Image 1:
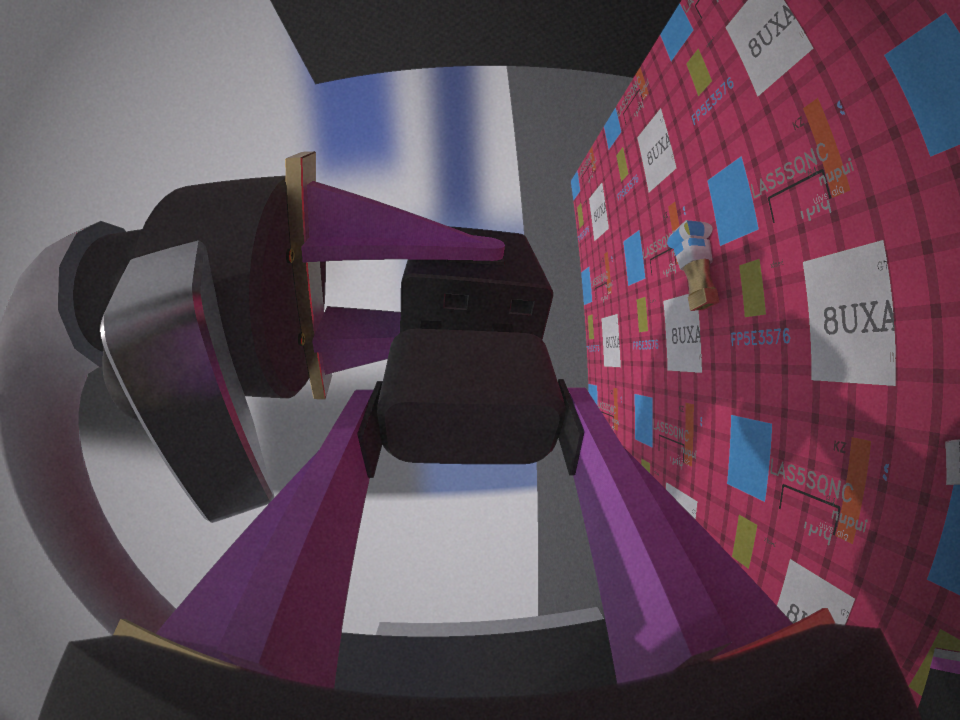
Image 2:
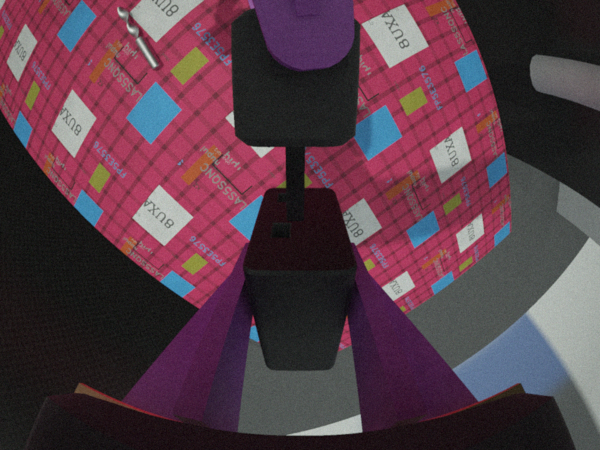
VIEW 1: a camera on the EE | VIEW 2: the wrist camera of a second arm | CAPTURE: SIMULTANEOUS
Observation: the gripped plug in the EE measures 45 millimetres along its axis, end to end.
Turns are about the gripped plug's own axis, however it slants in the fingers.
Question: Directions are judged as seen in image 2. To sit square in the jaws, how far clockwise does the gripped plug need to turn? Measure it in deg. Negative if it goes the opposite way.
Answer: -4.4
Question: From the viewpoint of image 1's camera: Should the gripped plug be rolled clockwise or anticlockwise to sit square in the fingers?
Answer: anticlockwise
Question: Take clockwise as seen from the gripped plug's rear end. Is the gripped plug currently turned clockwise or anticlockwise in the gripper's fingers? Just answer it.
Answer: clockwise
